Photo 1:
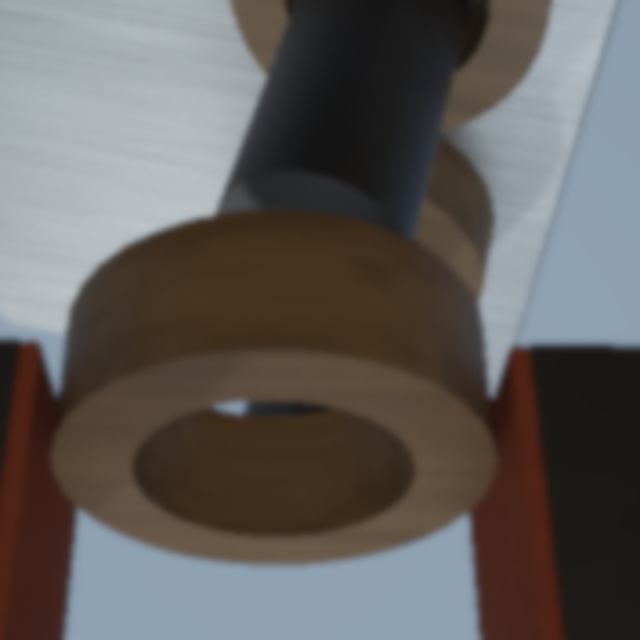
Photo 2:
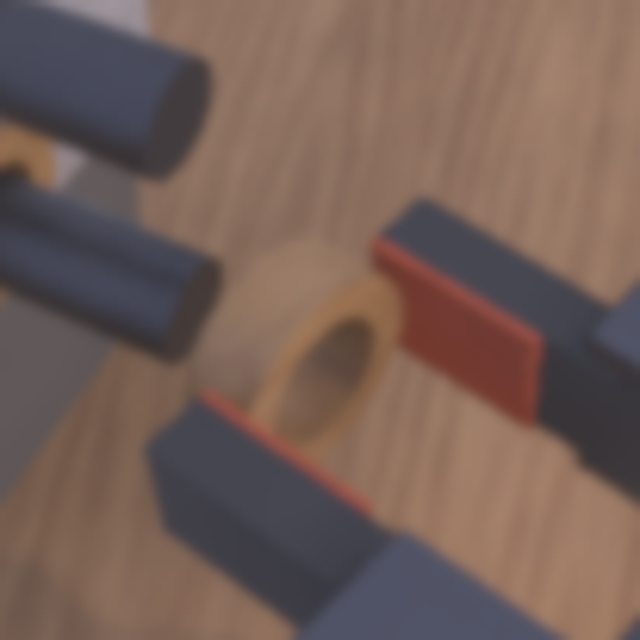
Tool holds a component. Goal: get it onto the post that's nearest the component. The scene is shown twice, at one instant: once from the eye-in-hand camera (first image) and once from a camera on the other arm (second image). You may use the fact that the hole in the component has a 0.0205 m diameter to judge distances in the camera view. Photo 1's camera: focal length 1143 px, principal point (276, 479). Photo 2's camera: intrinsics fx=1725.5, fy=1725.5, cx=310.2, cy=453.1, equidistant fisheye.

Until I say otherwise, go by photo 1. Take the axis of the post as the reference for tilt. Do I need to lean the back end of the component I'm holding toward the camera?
Yes.
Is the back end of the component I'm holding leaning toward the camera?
No.
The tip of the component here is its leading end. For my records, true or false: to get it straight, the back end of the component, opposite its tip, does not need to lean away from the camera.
True
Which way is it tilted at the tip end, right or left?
left
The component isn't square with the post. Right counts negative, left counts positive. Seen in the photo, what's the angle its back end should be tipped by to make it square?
14°
